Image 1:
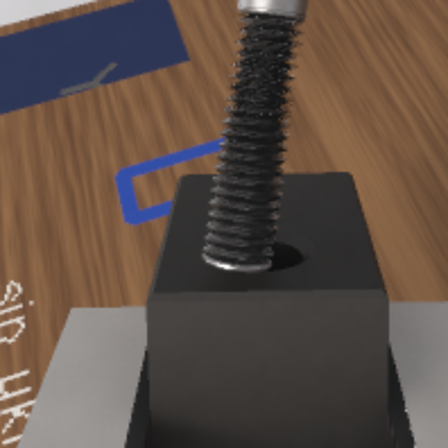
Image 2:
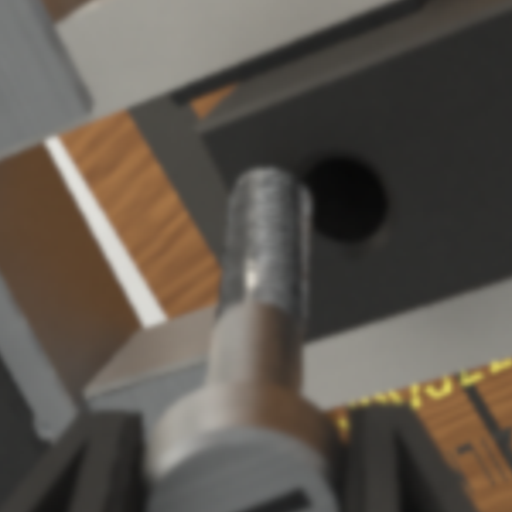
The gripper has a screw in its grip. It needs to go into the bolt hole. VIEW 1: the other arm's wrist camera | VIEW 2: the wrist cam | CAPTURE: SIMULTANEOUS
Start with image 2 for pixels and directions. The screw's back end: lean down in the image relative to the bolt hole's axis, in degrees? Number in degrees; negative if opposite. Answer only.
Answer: 2

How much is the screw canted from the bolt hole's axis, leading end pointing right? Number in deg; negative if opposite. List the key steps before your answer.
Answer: Leading end at (270, 202)
50 mm back along its center line: (245, 494)
If it were straight, that would be at (60, 457)
The difference has a component of 175.7 px right
At about 13.0 px/mm, that's 175.7 / 13.0 = 13.5 mm
Its back end leans asin(13.5 / 50) = 16° that way, so its leading end points left
Answer: -16
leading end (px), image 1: (236, 263)
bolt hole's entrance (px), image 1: (264, 248)
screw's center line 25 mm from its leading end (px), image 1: (268, 36)
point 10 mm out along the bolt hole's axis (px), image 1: (262, 166)
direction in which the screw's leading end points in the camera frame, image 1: [-0.14, 0.99, -0.07]
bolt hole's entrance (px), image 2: (340, 205)
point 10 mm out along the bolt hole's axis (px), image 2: (310, 245)
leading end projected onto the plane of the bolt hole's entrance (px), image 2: (274, 198)
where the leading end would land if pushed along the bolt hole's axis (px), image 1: (236, 273)

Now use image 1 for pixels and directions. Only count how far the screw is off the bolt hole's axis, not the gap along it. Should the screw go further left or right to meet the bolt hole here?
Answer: right

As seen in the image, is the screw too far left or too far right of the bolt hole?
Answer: Too far left
